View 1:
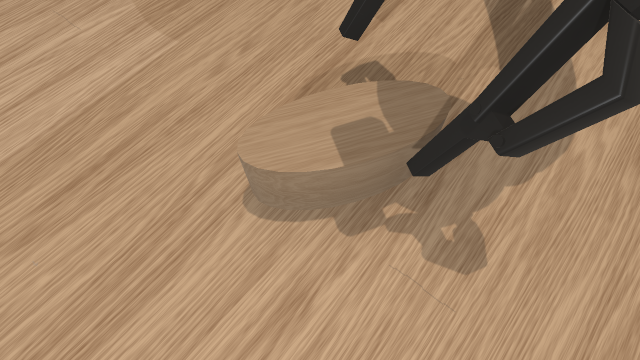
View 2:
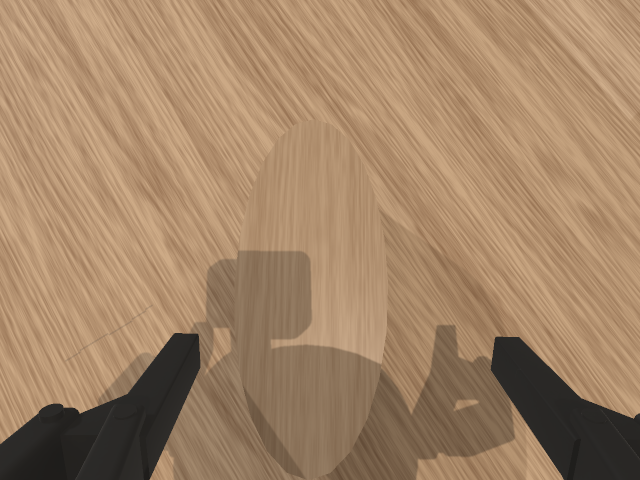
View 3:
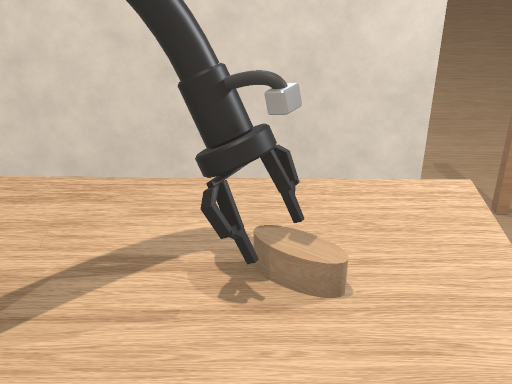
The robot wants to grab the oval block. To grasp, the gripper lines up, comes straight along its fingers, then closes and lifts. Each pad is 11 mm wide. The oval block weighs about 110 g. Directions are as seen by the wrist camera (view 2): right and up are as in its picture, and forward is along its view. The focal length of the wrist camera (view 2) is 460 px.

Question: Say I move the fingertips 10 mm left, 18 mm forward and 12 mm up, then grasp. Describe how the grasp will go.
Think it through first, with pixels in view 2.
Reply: Open fingertips: (185, 301) and (444, 304)
Their height above the table: 31 mm
Way in: clear.
The fingers overlap it by 18 mm from their tips.
Width at the pads: 47 mm
Once gripped, the pads press on it head-on.
Weight: about 110 g
Center of mass: (311, 291)
The pads can hold that.
Answer: It's held firmly, and lifts cleanly.
